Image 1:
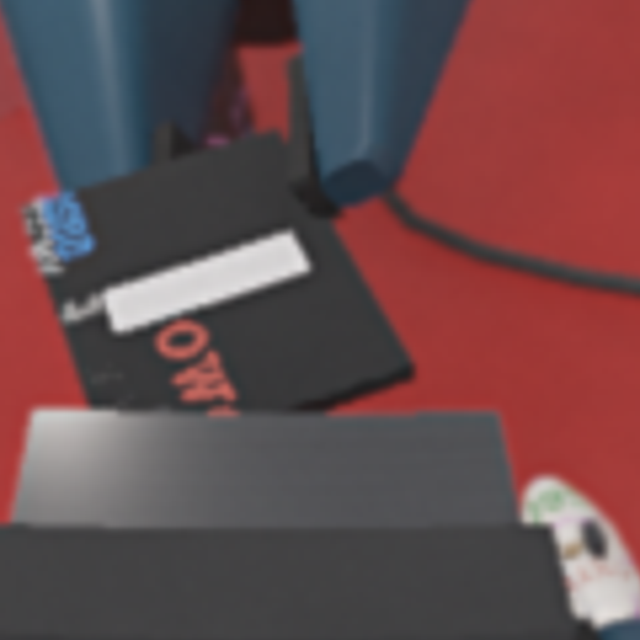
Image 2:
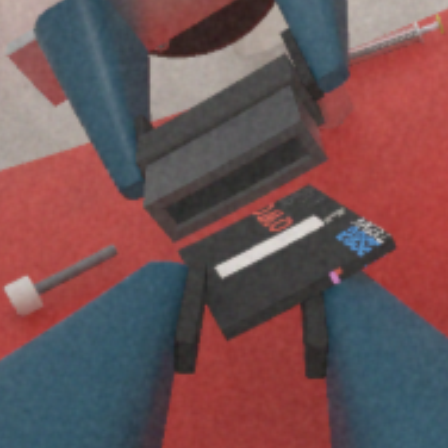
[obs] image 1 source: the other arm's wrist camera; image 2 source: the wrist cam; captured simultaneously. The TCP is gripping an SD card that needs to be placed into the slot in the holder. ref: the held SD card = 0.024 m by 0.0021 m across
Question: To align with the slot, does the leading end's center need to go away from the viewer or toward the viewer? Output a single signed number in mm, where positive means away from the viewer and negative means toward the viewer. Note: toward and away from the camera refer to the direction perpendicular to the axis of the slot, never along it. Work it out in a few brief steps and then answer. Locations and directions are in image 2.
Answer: Image 2: leading end at (246, 222), slot at (235, 185)
Image 1: leading end at (266, 425), slot at (266, 468)
Let g be the gap along the axis, d the offset away from image 2's camera, and s the offset to the right in image 2
s ≈ 1.0 mm
In image 2 it looks 6.4 mm out along the axis: 0.54 g + 0.84 d - 0.01 s = 6.4
In image 1 it looks 3.2 mm out along the axis: 0.6 g - 0.72 d - 0.34 s = 3.2
Solving: g = 8.5 mm, d = 2.2 mm
Answer: -2.2
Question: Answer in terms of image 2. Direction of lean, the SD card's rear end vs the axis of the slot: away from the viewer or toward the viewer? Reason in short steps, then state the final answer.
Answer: Leading end at (246, 222)
30 mm back along its center line: (306, 284)
If it were straight, that would be at (265, 352)
The difference has a component of 50.1 px toward the viewer
At about 5.47 px/mm, that's 50.1 / 5.47 = 9.2 mm
Its rear end leans asin(9.2 / 30) = 18° that way, so its leading end points away from the viewer
Answer: Toward
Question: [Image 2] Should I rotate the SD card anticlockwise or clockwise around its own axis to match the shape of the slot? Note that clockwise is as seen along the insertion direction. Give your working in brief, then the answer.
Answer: Across its leading end, its midline runs from (179, 255) to (311, 188)
Matched to the slot, that would run from (186, 265) to (305, 178)
So it's rolled about 10° clockwise
Answer: Anticlockwise
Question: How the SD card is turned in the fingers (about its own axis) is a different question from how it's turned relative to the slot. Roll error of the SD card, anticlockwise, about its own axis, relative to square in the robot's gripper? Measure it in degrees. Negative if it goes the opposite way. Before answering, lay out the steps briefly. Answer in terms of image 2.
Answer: Across its leading end, its midline runs from (179, 255) to (311, 188)
Square in the fingers, that would run from (172, 224) to (317, 219)
So it's rolled about 26° anticlockwise
Answer: 26
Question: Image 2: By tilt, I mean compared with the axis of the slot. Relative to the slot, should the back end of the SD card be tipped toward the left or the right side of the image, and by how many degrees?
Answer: Toward the left side, 12 degrees
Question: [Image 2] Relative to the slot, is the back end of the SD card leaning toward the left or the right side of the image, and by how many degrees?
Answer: Toward the right side, 12 degrees
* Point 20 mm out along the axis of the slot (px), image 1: (266, 318)
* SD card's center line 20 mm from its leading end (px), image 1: (189, 259)
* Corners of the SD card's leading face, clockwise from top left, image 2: (176, 250), (308, 183), (313, 194), (182, 260)
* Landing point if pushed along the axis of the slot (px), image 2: (242, 194)
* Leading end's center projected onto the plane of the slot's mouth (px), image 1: (266, 494)
